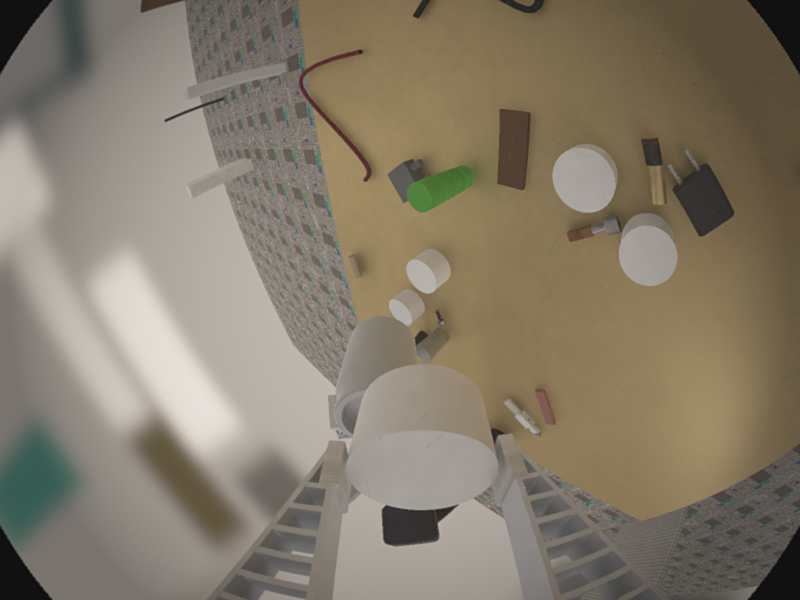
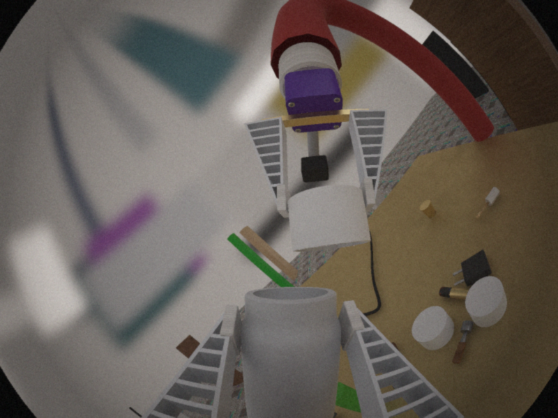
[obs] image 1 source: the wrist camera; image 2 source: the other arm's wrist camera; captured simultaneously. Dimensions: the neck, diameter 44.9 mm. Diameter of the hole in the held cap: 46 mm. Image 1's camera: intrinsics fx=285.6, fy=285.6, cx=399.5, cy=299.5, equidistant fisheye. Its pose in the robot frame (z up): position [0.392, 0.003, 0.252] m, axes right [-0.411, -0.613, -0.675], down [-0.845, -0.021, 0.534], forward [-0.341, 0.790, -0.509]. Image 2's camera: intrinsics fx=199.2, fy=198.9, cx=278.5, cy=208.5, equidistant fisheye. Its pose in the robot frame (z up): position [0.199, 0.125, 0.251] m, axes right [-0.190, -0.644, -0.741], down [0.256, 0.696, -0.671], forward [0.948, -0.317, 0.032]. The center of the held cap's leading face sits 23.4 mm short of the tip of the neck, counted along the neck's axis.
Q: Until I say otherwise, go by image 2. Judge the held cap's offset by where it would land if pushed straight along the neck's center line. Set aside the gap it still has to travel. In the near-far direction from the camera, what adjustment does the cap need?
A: Move it nearer the camera.
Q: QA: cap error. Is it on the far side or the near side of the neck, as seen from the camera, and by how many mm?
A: Far side, 27.0 mm
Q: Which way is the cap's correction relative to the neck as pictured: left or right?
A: Left
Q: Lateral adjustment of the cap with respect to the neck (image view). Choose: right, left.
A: Left
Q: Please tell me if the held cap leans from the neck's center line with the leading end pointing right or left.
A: Right
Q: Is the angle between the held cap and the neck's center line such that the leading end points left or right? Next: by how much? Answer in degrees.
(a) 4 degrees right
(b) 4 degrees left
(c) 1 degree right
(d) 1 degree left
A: a
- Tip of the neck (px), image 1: (375, 420)
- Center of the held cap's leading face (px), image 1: (422, 413)
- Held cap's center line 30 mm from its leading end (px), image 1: (422, 474)
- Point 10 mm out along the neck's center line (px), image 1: (374, 434)
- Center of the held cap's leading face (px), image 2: (331, 247)
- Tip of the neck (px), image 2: (290, 292)
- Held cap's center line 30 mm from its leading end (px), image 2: (325, 201)
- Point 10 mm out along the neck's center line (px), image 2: (290, 272)
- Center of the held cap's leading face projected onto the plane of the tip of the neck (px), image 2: (332, 284)
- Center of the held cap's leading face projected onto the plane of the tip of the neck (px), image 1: (418, 378)
